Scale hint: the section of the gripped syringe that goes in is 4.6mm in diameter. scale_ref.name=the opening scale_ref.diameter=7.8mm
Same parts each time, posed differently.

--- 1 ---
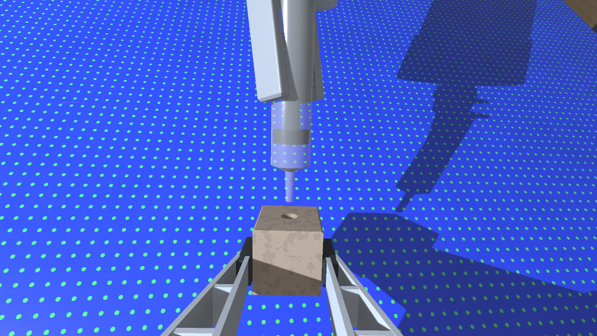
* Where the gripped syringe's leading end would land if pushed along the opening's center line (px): (289, 216)
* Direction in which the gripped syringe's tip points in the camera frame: [-0.03, 0.98, 0.18]

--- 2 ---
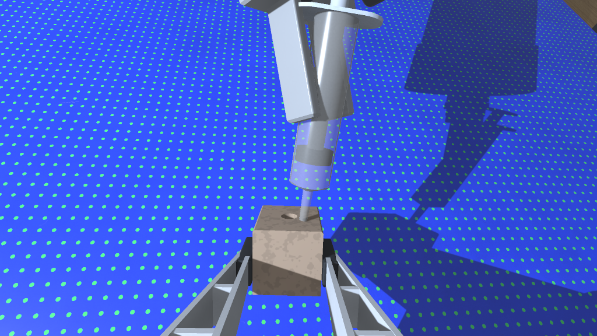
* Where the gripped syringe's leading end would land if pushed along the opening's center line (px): (303, 220)
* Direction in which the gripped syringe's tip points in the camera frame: [-0.15, 0.97, 0.21]

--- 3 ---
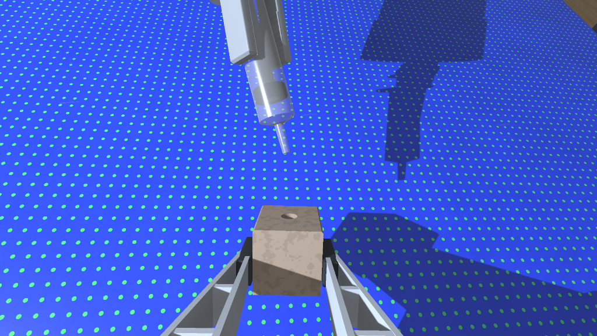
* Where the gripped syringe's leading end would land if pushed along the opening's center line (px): (285, 209)
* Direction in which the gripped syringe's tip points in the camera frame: [0.26, 0.96, -0.05]

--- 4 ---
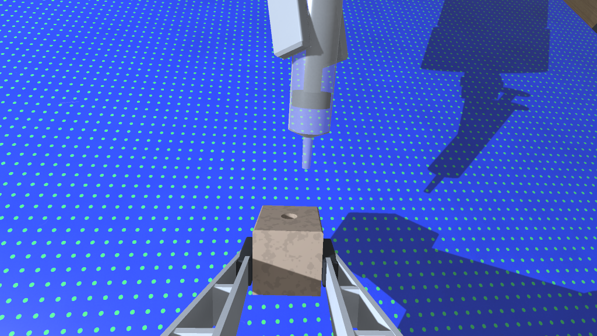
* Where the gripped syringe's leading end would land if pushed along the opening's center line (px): (304, 218)
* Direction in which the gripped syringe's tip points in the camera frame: [-0.07, 0.94, 0.32]

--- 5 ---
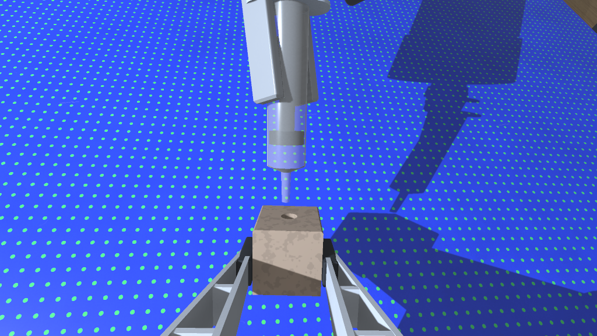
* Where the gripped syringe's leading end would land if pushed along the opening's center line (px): (285, 214)
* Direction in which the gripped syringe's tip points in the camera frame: [-0.02, 0.99, 0.16]

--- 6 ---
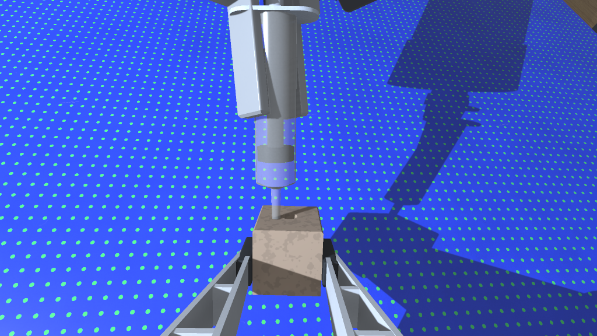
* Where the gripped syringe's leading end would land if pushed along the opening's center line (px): (276, 218)
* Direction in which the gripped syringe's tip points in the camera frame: [-0.01, 0.98, 0.20]

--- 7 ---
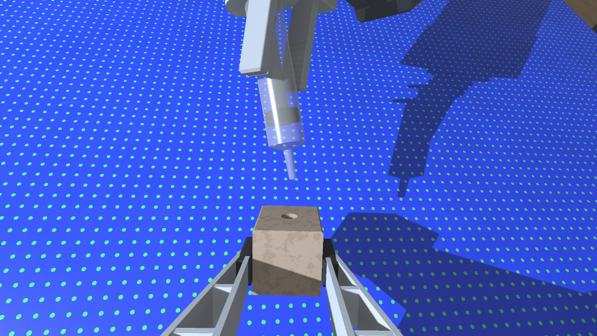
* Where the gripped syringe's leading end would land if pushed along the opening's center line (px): (292, 211)
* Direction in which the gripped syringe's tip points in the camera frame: [0.17, 0.99, 0.01]
